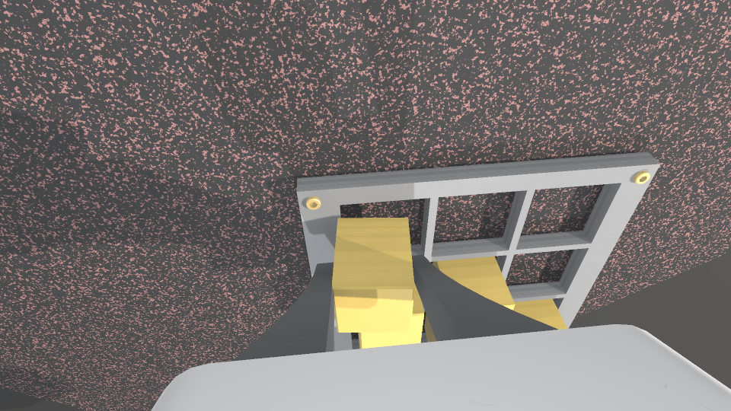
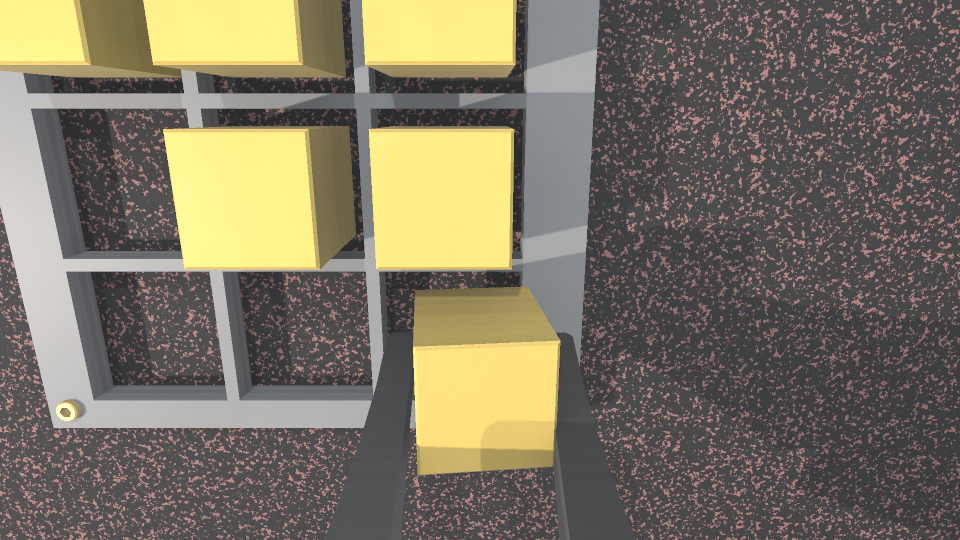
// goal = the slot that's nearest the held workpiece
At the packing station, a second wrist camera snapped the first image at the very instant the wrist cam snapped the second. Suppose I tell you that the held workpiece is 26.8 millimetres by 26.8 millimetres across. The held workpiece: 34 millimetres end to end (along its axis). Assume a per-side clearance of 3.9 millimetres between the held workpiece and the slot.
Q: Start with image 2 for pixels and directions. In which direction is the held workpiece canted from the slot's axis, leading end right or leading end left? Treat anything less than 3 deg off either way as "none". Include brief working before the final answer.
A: Leading end at (471, 339)
30 mm back along its center line: (485, 401)
If it were straight, that would be at (469, 401)
The difference has a component of 15.9 px right
At about 5.19 px/mm, that's 15.9 / 5.19 = 3.1 mm
Its tail end leans asin(3.1 / 30) = 6° that way, so its leading end points left
Answer: left
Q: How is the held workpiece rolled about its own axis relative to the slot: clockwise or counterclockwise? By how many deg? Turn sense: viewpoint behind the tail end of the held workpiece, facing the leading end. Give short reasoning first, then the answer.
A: Across its leading end, its midline runs from (419, 341) to (523, 337)
Matched to the slot, that would run from (419, 341) to (523, 337)
So it's rolled about 0°
Answer: 0 deg
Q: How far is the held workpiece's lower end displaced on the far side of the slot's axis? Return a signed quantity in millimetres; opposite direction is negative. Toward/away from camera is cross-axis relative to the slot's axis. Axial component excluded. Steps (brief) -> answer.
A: Image 2: leading end at (471, 339), slot at (451, 338)
Image 1: leading end at (373, 240), slot at (384, 233)
Let g be the gap along the axis, d the offset away from image 2's camera, and s the offset to the right in image 2
s ≈ 5.0 mm
In image 2 it looks -0.3 mm out along the axis: 0.39 g + 0.92 d - 0.04 s = -0.3
In image 1 it looks 2.2 mm out along the axis: 0.72 g - 0.67 d - 0.15 s = 2.2
Solving: g = 2.9 mm, d = -1.3 mm
Answer: -1.3
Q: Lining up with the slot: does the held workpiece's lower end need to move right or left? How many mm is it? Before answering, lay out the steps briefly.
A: Leading end at (471, 339), slot at (451, 338)
Gap along the axis ≈ 2.8 mm
Pushed straight in, it lands at (472, 335)
Its miss has a component of 20.0 px right
Scale that way ≈ 3.99 px/mm
Offset = 20.0 / 3.99 = 5.0 mm
Answer: left, 5.0 mm
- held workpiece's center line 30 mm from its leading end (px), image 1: (373, 303)
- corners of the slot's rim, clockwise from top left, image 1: (339, 205), (430, 197), (424, 257), (344, 264)
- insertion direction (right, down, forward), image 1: [-0.09, -0.67, 0.74]
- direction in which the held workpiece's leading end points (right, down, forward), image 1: [0.01, -0.67, 0.75]
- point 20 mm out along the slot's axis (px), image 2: (447, 374)
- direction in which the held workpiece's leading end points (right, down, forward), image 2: [-0.10, -0.28, 0.96]
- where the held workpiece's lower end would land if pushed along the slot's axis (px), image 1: (372, 235)
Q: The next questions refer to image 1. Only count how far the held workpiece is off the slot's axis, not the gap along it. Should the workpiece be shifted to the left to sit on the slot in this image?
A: No
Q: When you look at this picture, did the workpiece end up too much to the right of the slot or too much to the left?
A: left
